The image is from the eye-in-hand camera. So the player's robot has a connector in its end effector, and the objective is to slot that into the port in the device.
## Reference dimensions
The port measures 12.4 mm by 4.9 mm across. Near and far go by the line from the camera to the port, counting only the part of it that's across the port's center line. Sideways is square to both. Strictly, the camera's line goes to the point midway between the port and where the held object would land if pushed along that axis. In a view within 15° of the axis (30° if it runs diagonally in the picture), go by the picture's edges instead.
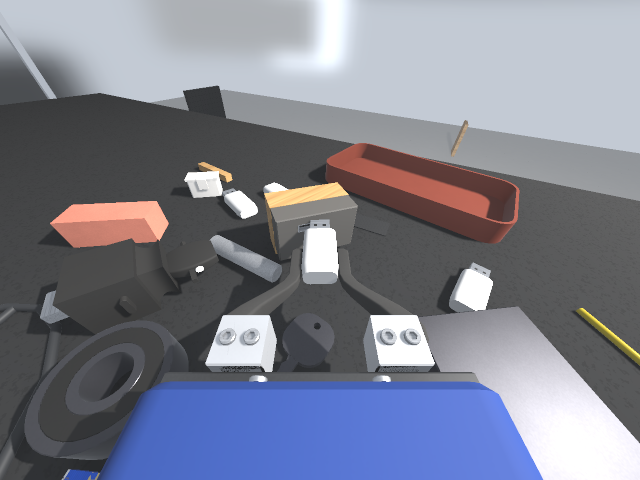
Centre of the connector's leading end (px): (319, 222)
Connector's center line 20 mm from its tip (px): (319, 243)
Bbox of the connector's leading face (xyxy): [310, 219, 329, 225]
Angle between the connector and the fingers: 0°
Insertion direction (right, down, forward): [-0.37, -0.64, 0.67]
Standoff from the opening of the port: 2 mm
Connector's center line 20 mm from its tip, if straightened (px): (332, 242)
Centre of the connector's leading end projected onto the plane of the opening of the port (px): (318, 220)
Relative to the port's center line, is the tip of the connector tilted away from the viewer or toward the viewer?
Away
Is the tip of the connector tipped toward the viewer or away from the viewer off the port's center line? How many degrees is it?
11° away
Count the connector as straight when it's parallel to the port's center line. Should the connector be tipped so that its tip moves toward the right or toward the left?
Its tip should move toward the left.
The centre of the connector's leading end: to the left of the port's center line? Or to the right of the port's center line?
Right
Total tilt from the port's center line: 22°
